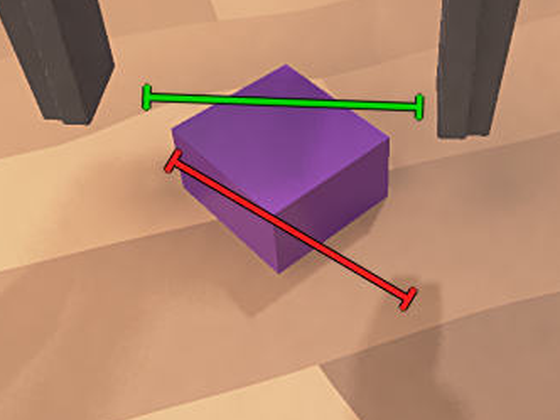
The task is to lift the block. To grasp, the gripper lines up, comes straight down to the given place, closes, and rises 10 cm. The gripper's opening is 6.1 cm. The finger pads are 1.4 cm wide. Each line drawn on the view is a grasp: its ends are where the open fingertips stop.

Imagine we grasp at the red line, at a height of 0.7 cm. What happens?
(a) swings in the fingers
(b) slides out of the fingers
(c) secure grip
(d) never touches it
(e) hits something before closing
c
